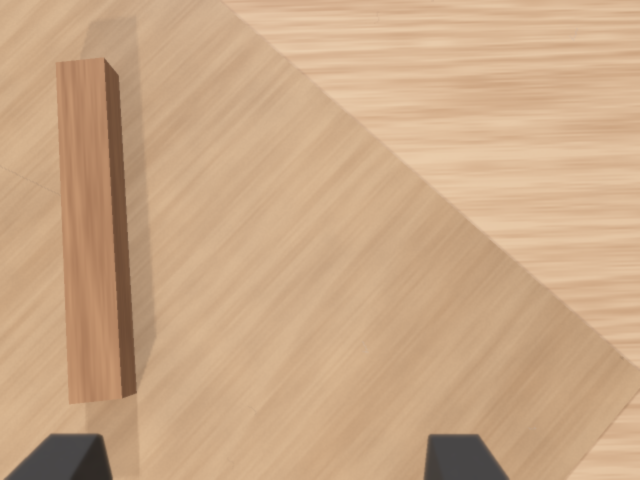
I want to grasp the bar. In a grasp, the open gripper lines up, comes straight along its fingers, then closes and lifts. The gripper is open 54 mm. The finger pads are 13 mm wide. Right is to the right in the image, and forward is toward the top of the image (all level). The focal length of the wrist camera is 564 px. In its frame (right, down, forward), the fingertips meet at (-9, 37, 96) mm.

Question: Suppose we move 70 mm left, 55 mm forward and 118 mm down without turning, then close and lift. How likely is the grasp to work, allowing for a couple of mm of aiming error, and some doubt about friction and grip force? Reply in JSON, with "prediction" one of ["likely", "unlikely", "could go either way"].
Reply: {"prediction": "likely"}

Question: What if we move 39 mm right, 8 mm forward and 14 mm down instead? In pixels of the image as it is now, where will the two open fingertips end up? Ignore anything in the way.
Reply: (336, 399) and (612, 399)

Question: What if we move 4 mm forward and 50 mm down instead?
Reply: (182, 397) and (391, 397)
